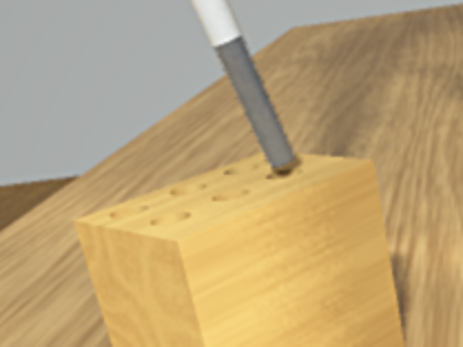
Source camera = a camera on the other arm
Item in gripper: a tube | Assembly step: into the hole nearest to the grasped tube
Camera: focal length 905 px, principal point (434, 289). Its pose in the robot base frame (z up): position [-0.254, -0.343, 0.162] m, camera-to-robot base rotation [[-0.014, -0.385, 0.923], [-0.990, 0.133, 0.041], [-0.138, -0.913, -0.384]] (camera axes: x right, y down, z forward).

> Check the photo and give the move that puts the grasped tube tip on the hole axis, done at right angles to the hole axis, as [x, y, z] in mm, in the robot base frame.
[-2.7, -0.2, 0.0]
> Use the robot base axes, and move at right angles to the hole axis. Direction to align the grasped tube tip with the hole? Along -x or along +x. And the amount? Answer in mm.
-x, 2.7 mm
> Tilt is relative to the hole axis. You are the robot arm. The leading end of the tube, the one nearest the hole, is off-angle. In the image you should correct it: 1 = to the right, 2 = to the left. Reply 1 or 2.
2
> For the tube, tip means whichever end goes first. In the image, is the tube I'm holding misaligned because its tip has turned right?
Yes
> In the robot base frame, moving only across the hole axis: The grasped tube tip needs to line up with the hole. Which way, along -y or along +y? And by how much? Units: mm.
-y, 0.2 mm
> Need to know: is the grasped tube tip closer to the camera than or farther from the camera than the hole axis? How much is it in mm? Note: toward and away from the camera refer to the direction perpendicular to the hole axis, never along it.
Can't tell exactly from this view: somewhere between 0.0 mm and 12.0 mm farther. A closer look or another angle would help.
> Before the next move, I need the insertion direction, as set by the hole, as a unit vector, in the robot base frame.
[0.00, 0.00, -1.00]
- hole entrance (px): (284, 174)
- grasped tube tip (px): (282, 161)
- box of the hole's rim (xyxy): [266, 168, 302, 179]
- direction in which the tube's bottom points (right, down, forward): [0.34, 0.85, 0.40]
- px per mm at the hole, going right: 3.4
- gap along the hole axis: 3.0 mm
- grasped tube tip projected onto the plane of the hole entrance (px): (284, 171)
